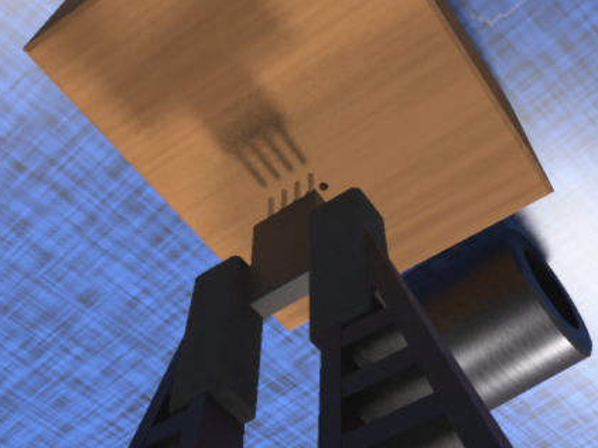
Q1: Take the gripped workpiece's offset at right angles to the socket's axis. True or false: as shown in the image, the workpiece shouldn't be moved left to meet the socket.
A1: True
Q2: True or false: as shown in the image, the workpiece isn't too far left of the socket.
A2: False
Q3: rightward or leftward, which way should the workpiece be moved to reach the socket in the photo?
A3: rightward
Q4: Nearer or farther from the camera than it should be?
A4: nearer
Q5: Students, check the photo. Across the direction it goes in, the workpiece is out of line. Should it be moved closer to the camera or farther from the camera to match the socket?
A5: Farther
